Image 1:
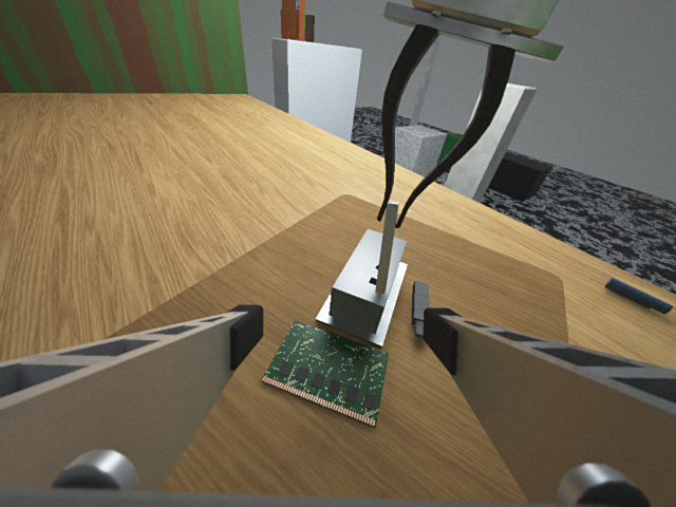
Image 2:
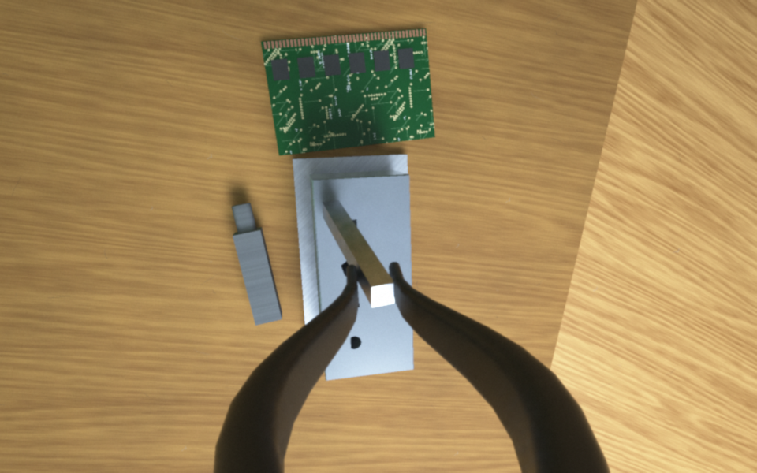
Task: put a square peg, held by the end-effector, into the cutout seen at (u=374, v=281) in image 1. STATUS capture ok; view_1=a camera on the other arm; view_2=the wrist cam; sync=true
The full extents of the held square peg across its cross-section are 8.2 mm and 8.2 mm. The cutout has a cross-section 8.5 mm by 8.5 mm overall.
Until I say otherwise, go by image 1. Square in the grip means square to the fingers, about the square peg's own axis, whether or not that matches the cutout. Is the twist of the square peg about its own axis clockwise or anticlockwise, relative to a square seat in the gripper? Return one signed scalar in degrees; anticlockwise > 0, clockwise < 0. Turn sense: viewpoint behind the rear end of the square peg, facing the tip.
-2

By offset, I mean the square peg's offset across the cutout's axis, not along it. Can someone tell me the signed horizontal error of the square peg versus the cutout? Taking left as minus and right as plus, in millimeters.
+7.5 mm

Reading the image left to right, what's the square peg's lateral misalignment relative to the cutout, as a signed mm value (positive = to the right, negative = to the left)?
+7.5 mm

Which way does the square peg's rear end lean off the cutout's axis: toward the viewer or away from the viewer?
away

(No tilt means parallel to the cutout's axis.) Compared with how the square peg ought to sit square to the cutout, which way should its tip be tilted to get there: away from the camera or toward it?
Away from the camera

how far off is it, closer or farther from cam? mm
closer, 11.1 mm

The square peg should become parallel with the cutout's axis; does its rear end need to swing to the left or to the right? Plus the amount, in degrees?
right, 7 degrees

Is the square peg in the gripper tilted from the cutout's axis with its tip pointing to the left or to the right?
right
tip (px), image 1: [380, 290]
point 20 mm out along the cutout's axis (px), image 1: [378, 265]
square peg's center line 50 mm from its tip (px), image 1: [388, 236]
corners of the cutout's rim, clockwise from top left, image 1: [371, 277], [379, 280], [377, 285], [368, 282]
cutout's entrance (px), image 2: [348, 228]
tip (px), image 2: [330, 208]
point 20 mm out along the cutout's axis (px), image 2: [353, 236]
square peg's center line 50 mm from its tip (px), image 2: [360, 257]
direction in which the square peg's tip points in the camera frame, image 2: [-0.32, -0.43, 0.84]
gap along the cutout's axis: 1.8 mm
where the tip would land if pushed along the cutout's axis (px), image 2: [330, 208]
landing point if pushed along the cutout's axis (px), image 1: [380, 292]
